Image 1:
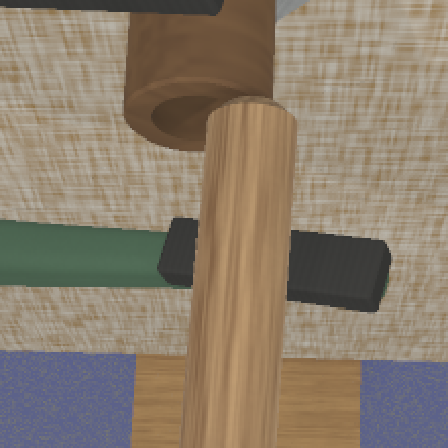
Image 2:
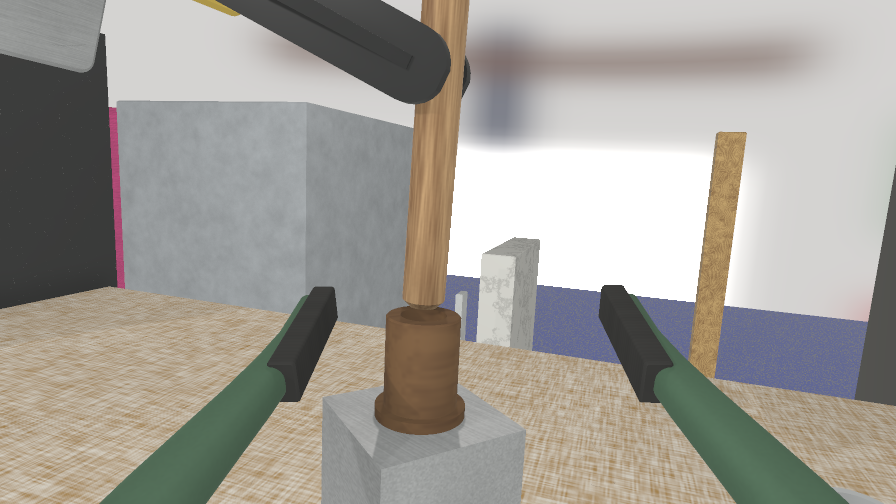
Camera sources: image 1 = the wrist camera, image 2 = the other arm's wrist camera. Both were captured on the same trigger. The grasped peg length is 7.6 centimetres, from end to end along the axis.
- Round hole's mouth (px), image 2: [423, 314]
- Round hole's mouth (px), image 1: [197, 118]
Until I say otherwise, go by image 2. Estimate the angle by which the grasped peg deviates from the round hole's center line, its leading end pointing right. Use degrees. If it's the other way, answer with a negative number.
-2
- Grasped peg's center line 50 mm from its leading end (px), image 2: [439, 91]
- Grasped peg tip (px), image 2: [423, 305]
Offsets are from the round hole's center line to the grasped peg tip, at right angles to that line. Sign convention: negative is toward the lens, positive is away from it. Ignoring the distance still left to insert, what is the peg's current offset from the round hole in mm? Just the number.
7.1
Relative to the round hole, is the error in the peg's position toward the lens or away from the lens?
Away from the lens
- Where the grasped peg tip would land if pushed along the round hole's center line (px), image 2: [423, 306]
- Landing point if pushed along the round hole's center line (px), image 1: [253, 107]
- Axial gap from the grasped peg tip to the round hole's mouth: 0.3 mm
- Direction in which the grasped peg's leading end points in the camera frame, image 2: [-0.08, 0.98, 0.20]
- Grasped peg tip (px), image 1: [253, 109]
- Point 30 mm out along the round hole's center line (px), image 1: [184, 365]
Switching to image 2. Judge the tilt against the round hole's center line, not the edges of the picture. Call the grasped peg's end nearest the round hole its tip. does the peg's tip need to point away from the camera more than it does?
no
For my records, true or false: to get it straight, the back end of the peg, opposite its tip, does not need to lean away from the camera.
False
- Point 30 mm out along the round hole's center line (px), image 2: [429, 182]
